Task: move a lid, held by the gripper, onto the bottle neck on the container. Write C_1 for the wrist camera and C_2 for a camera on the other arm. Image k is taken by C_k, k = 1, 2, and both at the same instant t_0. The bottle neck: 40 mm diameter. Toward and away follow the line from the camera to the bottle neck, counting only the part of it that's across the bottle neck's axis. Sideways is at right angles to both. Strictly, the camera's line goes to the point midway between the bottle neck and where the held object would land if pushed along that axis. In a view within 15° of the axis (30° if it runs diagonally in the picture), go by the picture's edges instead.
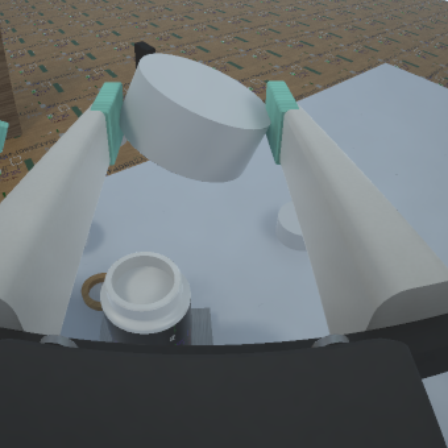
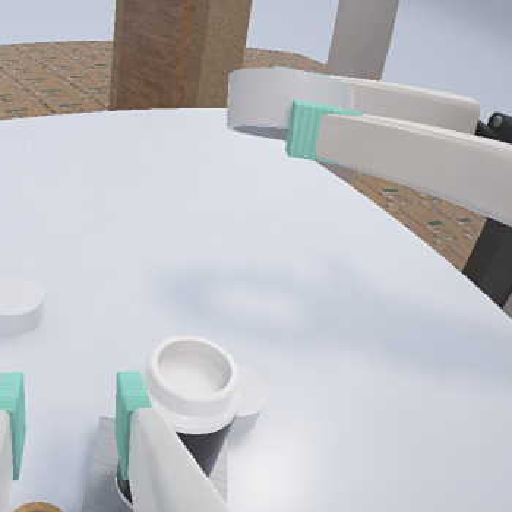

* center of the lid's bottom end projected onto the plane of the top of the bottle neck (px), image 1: [187, 304]
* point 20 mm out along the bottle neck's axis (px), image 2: [204, 330]

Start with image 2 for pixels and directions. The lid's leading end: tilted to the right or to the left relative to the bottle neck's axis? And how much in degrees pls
right, 8°

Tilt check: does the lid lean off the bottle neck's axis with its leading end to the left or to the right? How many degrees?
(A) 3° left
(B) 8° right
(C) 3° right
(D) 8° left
B

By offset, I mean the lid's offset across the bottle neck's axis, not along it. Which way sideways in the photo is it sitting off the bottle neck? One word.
right

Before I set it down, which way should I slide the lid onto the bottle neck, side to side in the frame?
Left
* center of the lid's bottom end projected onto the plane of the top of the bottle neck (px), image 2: [231, 338]
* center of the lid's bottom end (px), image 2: [288, 135]
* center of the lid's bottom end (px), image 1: [183, 138]
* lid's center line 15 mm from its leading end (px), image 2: [291, 95]
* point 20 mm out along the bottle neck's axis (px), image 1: [139, 254]
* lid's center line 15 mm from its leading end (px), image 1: [201, 100]
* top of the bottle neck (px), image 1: [142, 279]

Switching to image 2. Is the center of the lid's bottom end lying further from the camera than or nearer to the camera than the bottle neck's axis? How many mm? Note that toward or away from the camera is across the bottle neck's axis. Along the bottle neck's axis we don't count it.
further, 25.4 mm

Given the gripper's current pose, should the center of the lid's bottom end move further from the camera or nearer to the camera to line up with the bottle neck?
nearer

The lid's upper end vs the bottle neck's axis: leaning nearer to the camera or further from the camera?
further

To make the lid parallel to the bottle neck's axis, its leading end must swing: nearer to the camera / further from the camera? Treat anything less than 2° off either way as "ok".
further
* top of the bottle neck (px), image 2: [195, 365]
